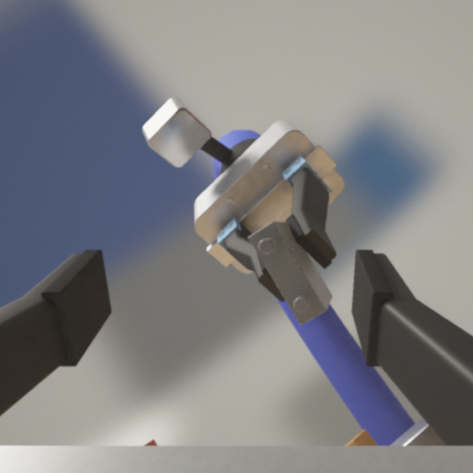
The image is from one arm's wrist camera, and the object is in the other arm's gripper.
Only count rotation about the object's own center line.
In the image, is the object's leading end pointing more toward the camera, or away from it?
Toward
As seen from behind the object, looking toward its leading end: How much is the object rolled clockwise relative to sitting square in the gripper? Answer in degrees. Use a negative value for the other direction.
-11
